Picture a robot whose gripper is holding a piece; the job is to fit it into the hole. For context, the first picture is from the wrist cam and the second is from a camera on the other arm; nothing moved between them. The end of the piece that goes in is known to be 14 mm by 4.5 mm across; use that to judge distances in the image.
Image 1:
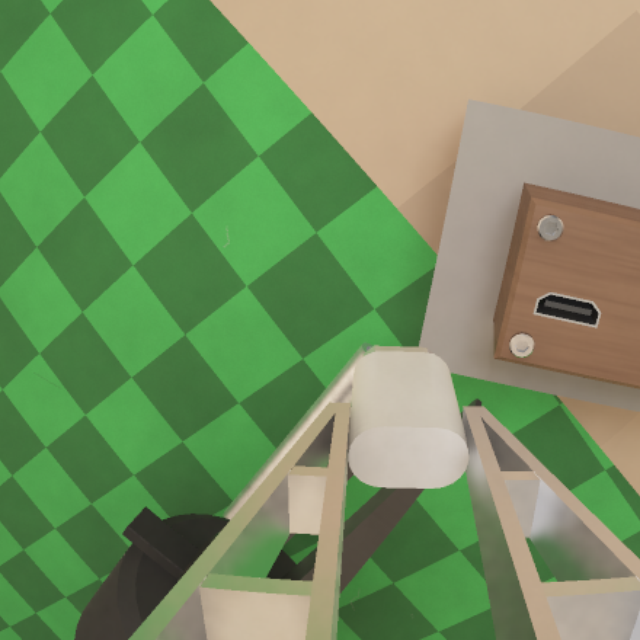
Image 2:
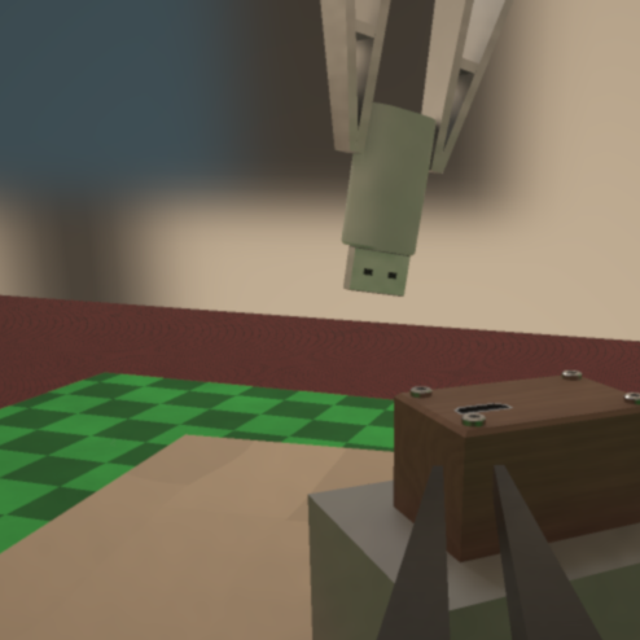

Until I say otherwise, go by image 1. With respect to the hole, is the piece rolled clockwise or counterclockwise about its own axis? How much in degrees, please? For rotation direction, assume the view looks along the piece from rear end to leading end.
8° counterclockwise
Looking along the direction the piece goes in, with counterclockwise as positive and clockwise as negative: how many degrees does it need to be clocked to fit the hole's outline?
-8°
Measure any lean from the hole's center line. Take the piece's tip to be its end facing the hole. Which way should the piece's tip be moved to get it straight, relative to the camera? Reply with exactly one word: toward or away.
away
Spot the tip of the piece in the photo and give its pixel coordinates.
[400, 357]
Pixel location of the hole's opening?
[568, 308]
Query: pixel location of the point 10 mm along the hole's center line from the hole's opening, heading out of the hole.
[573, 322]
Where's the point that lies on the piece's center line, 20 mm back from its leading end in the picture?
[404, 404]
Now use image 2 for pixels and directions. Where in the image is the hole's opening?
[481, 408]
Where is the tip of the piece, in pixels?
[371, 292]
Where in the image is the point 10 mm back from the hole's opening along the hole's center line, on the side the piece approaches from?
[483, 370]
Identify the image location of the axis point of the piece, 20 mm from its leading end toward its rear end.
[386, 196]
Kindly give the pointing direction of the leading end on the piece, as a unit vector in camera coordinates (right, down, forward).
[-0.17, 0.95, 0.27]
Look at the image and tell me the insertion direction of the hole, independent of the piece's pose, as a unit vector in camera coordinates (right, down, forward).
[-0.02, 0.94, 0.34]
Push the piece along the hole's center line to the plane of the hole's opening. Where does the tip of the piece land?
[372, 432]
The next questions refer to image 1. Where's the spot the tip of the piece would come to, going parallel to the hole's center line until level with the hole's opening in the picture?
[418, 308]
